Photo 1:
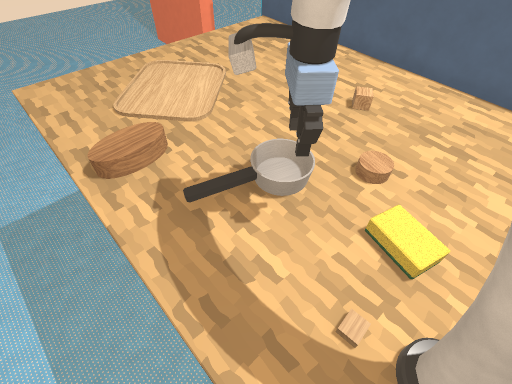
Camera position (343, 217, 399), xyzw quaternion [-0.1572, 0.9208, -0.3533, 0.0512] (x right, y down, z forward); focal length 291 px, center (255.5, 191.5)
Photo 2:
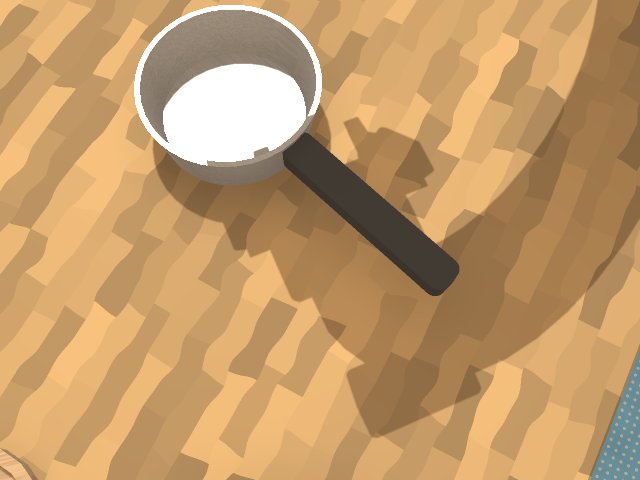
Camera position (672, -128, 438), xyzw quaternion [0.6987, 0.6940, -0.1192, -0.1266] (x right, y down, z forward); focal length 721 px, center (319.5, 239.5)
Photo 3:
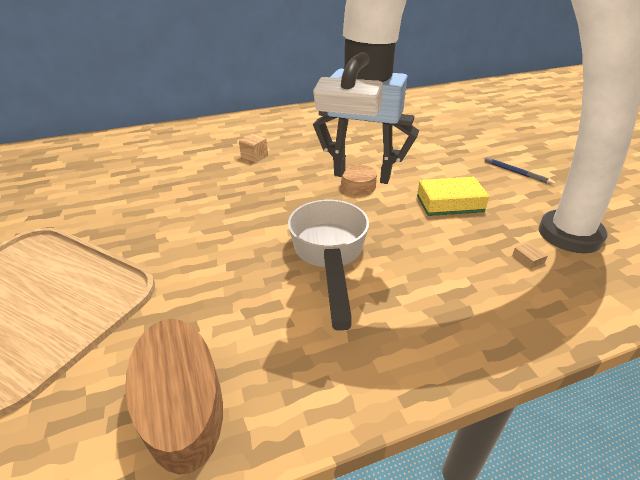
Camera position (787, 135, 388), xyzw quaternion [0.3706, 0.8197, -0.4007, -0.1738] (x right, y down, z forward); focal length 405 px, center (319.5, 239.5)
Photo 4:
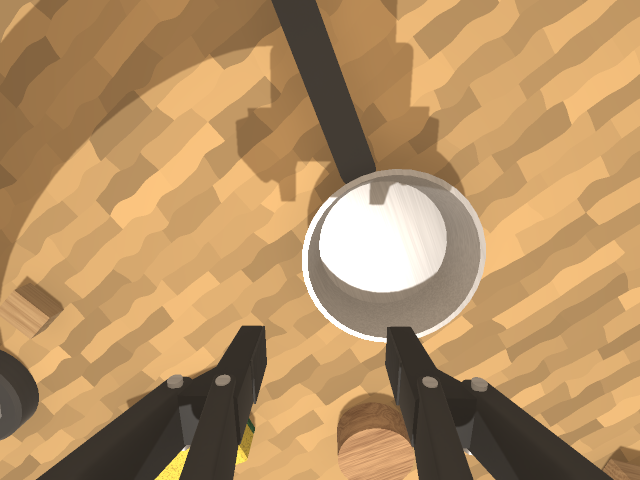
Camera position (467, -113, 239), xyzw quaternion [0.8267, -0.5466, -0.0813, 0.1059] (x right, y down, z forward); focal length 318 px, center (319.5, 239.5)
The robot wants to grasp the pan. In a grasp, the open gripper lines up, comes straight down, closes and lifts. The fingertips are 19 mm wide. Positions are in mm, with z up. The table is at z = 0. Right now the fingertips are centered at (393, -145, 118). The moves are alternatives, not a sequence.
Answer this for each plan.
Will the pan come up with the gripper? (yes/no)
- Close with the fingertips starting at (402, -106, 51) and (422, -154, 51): no
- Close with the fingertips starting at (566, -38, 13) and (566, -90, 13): no
